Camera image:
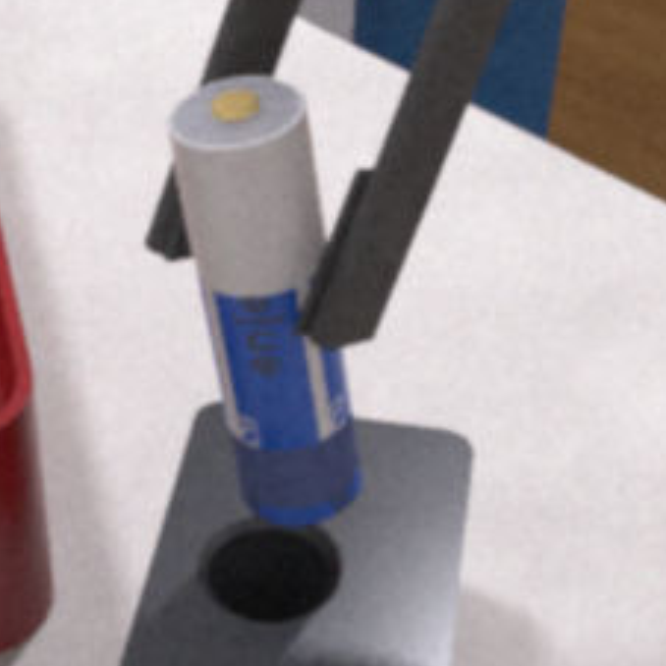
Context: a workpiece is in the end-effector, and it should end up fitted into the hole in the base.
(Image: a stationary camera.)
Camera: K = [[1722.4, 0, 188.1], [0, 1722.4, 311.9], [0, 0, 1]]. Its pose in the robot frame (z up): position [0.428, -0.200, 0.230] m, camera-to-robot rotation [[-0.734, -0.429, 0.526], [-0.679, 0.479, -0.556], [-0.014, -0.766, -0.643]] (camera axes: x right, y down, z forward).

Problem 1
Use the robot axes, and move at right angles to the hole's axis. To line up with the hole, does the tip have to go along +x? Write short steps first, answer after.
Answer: Move right ≈ -4.4 mm, along [-0.78, -0.63, 0.00]
Move farther from the camera ≈ -8.5 mm, along [0.63, -0.78, 0.00]
x: -4.4 × -0.78 + -8.5 × 0.63 = -1.9 mm
=> No

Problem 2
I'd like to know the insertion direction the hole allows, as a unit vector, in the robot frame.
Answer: [0.00, 0.00, -1.00]

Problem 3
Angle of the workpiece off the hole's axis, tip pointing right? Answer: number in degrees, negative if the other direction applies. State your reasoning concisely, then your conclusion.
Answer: Tip at (301, 485)
50 mm back along its center line: (252, 207)
If it were straight, that would be at (312, 218)
The difference has a component of 60.2 px left
At about 7.56 px/mm, that's 60.2 / 7.56 = 8.0 mm
Its top leans asin(8.0 / 50) = 9° that way, so its tip points right
=> 9

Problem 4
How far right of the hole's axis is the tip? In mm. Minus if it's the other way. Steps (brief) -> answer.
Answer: Tip at (301, 485), hole at (269, 568)
Gap along the axis ≈ 9.2 mm
Pushed straight in, it lands at (300, 527)
Its miss has a component of 29.3 px right
Scale that way ≈ 6.6 px/mm
Offset = 29.3 / 6.6 = 4.4 mm
=> 4.4

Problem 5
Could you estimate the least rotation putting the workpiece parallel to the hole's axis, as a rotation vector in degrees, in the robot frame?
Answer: [3, -9, 0]

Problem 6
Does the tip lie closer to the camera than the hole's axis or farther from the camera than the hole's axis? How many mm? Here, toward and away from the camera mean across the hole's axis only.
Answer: Farther, 8.5 mm

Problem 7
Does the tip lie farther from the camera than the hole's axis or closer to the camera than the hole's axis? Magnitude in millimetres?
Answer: Farther, 8.5 mm

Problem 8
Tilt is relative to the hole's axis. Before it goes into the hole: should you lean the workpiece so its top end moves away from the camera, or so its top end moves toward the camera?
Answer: toward

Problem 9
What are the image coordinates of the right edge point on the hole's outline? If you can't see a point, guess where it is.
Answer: (332, 570)

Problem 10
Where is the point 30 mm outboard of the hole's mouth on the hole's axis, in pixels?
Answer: (273, 423)

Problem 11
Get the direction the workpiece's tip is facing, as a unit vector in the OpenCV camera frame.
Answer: [0.17, 0.80, 0.58]

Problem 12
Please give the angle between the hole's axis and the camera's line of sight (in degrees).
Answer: 42°
